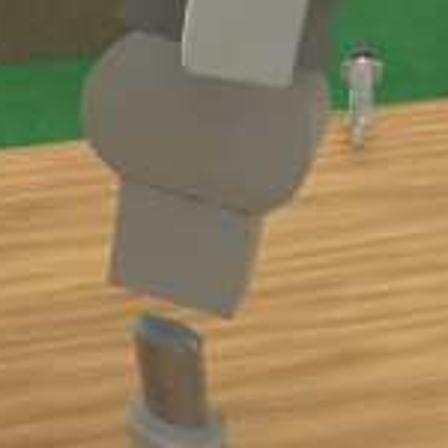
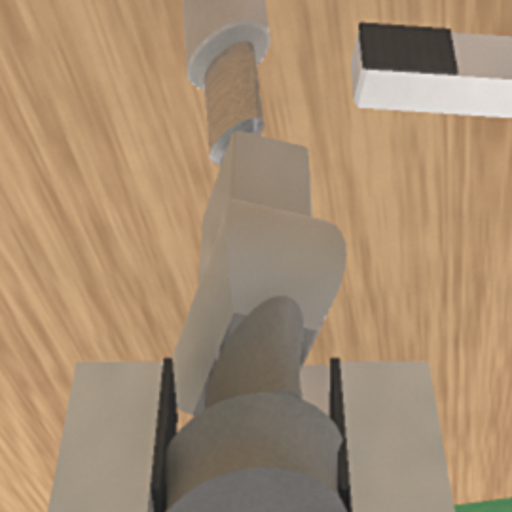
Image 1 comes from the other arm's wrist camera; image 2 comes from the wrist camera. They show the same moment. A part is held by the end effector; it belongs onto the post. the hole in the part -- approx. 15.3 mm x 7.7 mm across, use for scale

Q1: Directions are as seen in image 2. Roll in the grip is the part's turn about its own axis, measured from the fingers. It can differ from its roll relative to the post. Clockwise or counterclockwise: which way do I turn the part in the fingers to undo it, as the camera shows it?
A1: counterclockwise
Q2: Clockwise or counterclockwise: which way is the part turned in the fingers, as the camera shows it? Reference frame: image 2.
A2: clockwise
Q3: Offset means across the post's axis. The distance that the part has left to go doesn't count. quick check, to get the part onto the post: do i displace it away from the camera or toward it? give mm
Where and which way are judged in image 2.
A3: away from the camera, 3.3 mm
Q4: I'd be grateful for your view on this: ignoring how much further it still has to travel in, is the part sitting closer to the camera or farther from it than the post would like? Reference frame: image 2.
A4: closer
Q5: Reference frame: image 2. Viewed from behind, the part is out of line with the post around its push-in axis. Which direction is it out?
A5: Counterclockwise
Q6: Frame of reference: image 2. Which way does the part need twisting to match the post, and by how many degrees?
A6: Clockwise, 18°
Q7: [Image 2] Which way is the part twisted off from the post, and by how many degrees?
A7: Counterclockwise, 18°
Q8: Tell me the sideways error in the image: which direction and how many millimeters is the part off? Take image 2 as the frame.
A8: Right, 2.2 mm
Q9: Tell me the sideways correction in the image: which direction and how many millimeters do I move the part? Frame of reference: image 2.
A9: Left, 2.2 mm
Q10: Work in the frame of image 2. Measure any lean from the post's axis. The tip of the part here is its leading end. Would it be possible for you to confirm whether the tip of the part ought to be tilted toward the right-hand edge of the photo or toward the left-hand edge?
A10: It ought to be tilted toward the left-hand edge.
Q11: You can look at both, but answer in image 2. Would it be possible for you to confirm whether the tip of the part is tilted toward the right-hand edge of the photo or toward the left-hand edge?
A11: It is tilted toward the right-hand edge.
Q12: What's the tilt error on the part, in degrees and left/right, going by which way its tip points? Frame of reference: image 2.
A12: 5° right
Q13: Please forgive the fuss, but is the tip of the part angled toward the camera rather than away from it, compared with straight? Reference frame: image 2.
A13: No
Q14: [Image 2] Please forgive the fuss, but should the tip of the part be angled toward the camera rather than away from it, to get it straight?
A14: Yes
